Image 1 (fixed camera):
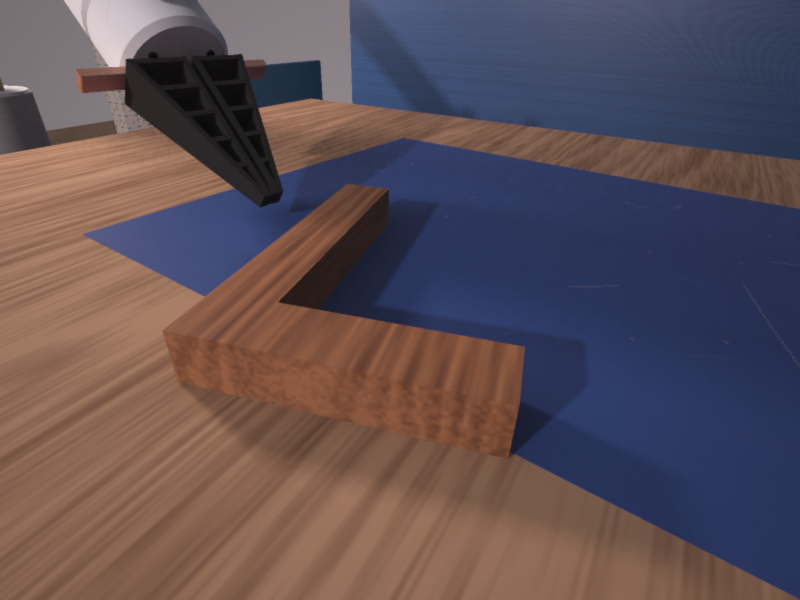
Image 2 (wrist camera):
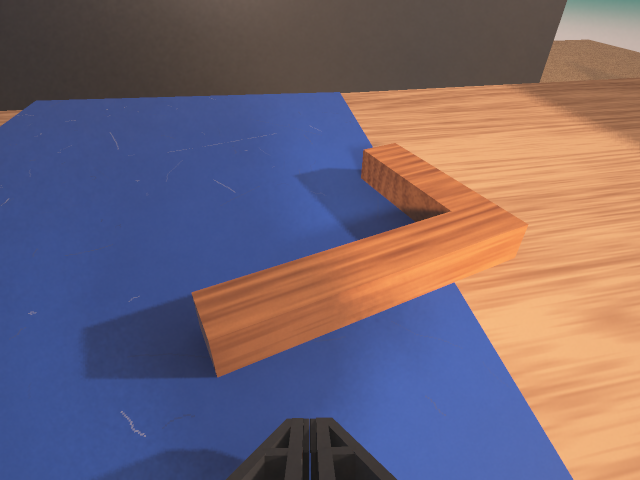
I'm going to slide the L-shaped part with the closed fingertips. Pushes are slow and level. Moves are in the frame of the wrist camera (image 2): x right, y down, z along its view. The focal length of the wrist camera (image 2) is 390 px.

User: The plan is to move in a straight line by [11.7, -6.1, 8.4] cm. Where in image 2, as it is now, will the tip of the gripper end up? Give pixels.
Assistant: [548, 227]

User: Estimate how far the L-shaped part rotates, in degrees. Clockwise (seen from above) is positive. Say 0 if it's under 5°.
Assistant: 0
